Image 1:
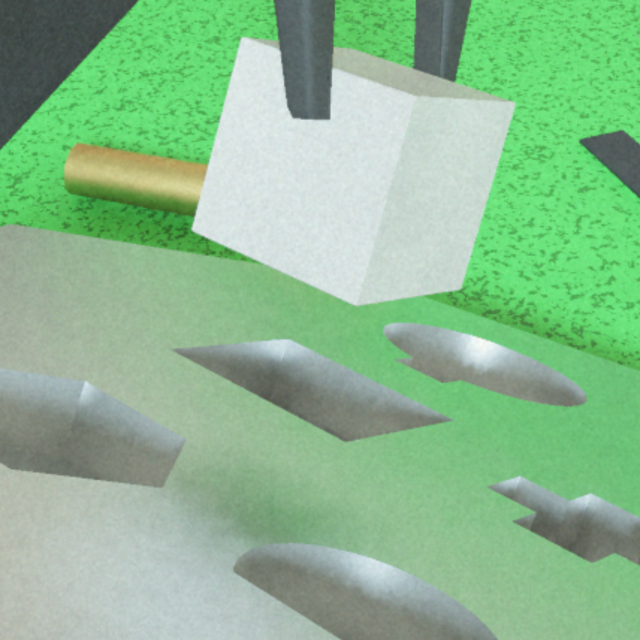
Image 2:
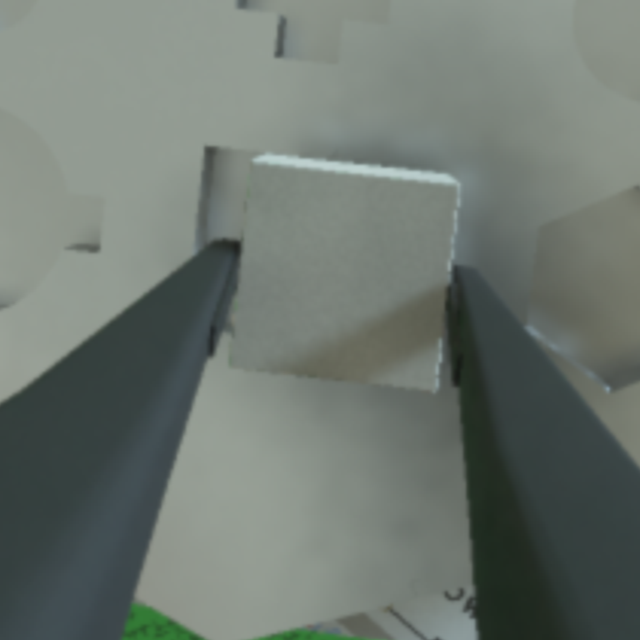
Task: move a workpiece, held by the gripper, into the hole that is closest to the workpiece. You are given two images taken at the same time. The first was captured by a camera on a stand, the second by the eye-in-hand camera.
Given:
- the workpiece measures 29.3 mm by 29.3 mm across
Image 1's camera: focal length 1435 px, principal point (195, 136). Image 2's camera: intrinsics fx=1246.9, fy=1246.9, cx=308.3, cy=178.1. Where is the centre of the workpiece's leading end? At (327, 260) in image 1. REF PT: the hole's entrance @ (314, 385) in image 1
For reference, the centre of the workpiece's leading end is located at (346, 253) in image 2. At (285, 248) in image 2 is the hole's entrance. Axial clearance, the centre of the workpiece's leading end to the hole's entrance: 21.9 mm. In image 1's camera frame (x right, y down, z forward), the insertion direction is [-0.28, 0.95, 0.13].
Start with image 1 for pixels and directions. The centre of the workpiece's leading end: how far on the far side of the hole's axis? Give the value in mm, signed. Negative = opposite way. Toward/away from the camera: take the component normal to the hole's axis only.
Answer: -12.1
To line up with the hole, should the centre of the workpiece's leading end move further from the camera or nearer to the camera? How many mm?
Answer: further, 12.1 mm
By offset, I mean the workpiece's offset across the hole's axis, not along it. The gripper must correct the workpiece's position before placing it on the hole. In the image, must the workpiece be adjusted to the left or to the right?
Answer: To the right
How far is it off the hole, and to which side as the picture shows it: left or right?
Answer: 3.6 mm to the left
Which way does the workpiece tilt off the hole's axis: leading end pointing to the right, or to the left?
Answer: right
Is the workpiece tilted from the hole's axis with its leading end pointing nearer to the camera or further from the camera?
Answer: further
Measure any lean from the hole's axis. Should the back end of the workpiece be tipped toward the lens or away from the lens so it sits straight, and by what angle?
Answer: Away from the lens, 3°
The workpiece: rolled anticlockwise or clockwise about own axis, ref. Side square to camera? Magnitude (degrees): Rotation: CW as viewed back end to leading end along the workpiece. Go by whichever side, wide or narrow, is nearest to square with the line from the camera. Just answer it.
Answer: clockwise, 30°
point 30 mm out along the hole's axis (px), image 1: (370, 204)
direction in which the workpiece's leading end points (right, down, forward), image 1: [-0.24, 0.95, 0.18]
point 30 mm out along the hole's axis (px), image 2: (262, 267)
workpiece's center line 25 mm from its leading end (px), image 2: (343, 272)
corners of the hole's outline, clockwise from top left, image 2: (204, 145), (388, 166), (367, 351), (185, 327)
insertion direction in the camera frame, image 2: [0.10, -0.04, 0.99]
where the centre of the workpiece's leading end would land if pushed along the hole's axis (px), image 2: (354, 240)
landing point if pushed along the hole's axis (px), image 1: (285, 398)
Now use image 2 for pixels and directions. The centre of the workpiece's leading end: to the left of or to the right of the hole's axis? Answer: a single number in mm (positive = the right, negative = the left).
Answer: 12.5
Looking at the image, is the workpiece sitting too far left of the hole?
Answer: No
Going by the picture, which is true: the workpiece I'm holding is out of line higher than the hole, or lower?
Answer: higher
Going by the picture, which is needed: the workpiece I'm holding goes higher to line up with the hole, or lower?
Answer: lower
